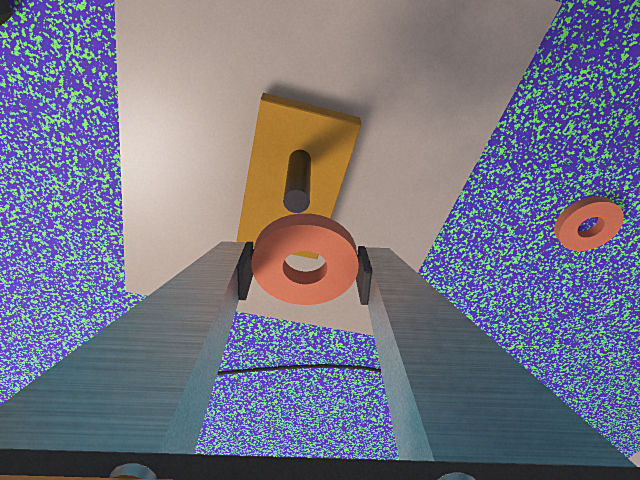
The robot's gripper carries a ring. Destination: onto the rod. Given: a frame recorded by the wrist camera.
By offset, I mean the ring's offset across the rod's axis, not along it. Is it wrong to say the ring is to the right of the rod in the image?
No
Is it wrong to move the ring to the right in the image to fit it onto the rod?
Yes
